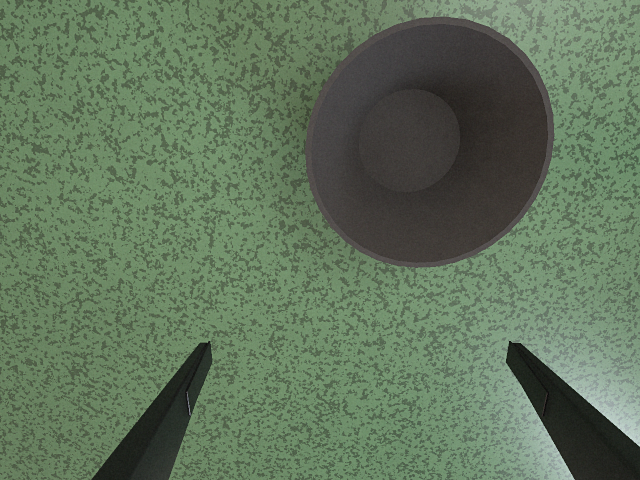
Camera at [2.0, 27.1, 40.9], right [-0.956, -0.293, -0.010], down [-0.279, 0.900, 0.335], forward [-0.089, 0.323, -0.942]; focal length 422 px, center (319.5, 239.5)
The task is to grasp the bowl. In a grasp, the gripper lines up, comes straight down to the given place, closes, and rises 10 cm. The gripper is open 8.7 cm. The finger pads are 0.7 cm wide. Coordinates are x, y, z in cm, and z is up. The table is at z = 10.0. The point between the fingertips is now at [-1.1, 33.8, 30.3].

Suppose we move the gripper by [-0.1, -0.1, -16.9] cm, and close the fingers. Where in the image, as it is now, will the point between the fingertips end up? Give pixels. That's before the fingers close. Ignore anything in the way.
[341, 204]

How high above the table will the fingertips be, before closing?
3.3 cm

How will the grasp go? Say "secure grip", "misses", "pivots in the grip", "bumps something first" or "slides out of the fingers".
pivots in the grip

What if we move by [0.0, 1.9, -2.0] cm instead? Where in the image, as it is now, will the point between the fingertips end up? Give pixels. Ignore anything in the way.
[337, 362]

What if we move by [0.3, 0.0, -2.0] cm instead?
[346, 314]

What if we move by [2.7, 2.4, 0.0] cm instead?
[252, 392]

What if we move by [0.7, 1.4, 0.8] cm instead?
[322, 399]
